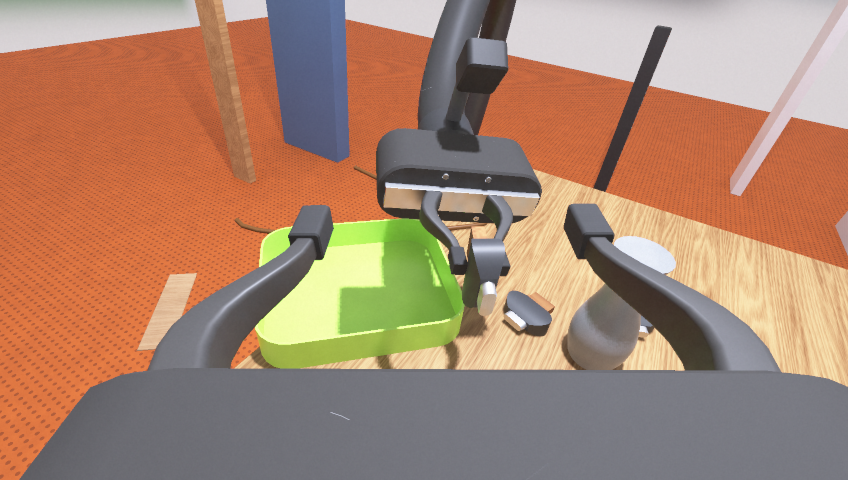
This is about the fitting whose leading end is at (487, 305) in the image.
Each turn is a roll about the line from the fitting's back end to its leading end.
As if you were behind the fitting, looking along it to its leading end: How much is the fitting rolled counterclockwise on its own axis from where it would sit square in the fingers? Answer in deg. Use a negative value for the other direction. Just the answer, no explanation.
-7
